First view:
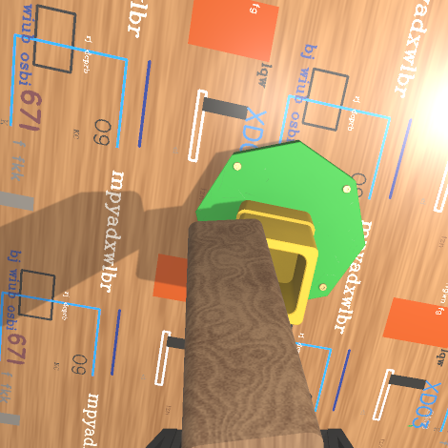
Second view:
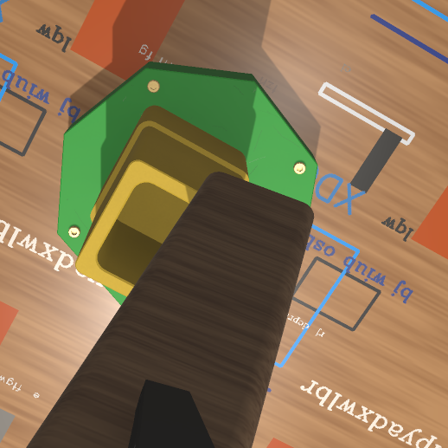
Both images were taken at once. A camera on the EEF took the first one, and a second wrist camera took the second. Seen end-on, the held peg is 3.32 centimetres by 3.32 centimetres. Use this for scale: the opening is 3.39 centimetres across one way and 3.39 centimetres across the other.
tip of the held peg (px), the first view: (227, 253)
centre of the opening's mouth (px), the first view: (269, 280)
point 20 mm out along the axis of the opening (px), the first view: (268, 294)
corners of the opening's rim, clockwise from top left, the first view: (242, 243), (308, 256), (294, 316), (231, 304)
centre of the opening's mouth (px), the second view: (161, 245)
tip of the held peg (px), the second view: (245, 236)
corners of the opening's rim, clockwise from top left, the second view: (140, 177), (232, 227), (181, 310), (91, 263)
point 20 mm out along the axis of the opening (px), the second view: (157, 269)
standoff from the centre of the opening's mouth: 22 mm
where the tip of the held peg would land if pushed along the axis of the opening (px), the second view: (242, 212)
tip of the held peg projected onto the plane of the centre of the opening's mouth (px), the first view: (231, 240)

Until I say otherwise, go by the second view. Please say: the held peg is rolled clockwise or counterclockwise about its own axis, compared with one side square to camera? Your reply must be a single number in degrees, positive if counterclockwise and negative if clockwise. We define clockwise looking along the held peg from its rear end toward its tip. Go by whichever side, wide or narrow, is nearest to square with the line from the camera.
4

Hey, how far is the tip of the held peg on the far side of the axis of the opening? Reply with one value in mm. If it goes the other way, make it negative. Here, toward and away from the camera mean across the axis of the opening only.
-12

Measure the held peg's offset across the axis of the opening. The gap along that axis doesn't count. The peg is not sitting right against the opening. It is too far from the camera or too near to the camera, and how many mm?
Too near to the camera, by 12 mm.

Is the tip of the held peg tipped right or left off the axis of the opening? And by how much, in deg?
right, 13 degrees

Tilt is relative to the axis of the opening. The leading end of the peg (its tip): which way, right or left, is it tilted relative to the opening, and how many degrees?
Right, 13°

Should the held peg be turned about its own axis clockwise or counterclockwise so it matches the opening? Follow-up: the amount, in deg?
clockwise, 12 degrees

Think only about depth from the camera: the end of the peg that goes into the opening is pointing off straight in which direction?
Toward the camera

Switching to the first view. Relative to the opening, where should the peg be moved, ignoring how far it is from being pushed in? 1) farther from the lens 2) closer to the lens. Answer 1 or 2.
1

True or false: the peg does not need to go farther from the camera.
False

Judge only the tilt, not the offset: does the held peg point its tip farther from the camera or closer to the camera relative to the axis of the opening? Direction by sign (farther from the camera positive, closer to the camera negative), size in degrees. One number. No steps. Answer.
-9

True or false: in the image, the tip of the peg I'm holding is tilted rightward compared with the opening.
False

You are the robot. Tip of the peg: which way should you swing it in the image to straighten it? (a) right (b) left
a
